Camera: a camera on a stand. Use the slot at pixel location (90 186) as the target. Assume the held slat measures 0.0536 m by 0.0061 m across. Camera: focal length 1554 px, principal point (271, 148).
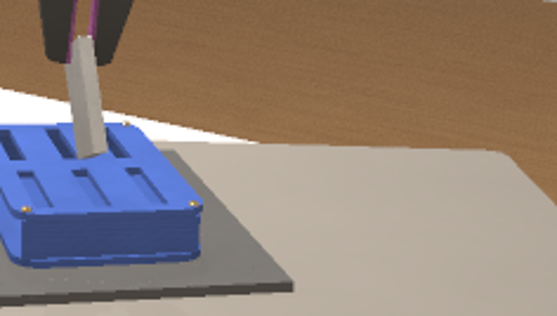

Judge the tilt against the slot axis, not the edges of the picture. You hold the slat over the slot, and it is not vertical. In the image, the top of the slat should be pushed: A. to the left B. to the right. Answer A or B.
B

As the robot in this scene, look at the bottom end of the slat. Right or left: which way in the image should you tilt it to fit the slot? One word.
left

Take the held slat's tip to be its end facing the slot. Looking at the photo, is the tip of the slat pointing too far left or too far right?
It's pointing too far right.

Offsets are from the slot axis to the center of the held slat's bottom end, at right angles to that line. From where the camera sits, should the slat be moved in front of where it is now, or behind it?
in front

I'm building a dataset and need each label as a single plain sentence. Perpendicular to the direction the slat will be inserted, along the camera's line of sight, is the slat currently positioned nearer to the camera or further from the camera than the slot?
It is positioned further from the camera.

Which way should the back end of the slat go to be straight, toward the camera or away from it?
Toward the camera, by 17°.

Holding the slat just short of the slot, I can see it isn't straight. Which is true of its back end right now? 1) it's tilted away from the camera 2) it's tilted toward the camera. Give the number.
1
